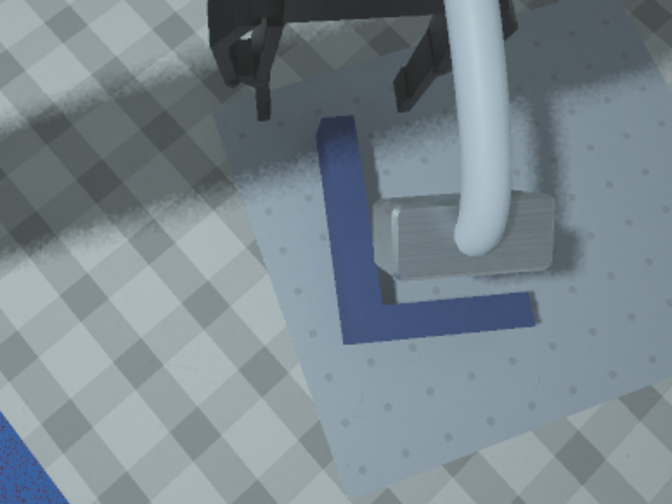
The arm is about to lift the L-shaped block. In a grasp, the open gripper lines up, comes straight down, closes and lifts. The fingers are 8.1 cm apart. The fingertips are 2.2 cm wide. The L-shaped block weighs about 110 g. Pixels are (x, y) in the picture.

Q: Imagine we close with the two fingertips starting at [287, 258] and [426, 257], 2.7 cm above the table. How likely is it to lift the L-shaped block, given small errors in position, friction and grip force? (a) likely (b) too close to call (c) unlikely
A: b
